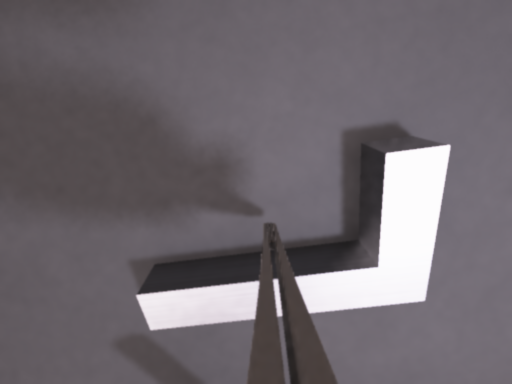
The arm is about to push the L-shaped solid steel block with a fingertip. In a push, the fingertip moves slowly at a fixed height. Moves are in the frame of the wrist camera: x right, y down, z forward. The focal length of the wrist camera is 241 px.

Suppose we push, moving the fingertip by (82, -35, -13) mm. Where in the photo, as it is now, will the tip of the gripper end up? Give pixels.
(422, 164)

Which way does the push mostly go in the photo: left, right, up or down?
right

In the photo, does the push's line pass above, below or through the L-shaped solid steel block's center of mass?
Above it

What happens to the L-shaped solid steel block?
It slides, and turns clockwise by about 15° (seen from above).

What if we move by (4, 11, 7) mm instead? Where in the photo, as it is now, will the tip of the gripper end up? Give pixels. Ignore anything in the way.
(275, 242)
